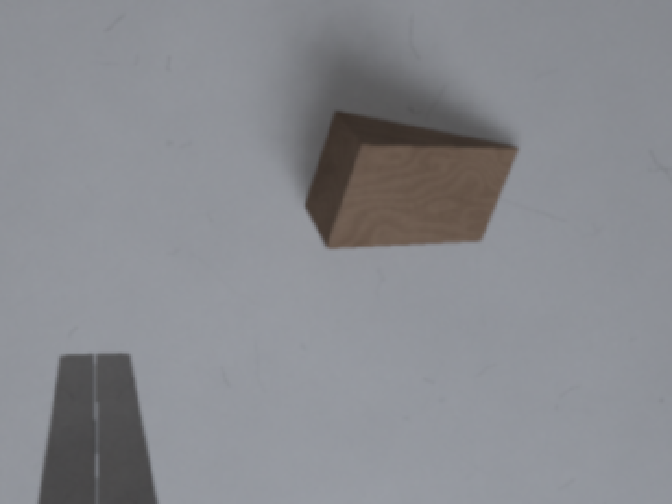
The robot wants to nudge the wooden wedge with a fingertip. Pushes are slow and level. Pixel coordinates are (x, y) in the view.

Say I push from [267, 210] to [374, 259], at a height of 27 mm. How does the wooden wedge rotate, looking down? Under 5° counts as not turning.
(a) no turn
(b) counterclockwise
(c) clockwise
b

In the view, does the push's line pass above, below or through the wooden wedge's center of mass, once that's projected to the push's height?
Below it

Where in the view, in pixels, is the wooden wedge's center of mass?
[393, 183]

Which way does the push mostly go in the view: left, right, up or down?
right
